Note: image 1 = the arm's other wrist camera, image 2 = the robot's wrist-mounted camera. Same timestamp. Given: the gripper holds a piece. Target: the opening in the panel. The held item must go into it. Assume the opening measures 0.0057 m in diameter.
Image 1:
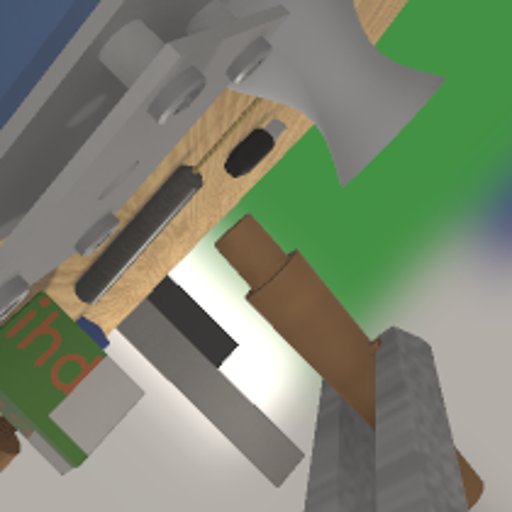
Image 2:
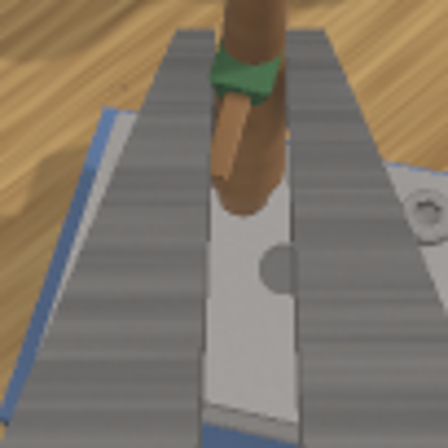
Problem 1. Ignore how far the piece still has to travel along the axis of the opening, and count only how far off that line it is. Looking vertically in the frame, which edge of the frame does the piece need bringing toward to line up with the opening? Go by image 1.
The bottom edge
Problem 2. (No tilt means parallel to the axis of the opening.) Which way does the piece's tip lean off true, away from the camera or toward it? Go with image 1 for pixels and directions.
Toward
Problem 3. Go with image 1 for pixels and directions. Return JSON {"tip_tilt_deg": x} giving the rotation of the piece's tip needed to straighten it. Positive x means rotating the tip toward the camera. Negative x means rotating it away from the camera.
{"tip_tilt_deg": -4}
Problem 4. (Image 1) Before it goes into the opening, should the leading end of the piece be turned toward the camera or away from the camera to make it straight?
away
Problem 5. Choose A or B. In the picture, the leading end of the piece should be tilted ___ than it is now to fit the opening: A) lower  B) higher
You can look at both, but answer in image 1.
A
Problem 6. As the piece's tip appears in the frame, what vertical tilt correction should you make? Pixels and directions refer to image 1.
Tip tilted down
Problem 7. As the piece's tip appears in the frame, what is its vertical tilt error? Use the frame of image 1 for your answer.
Tip tilted up
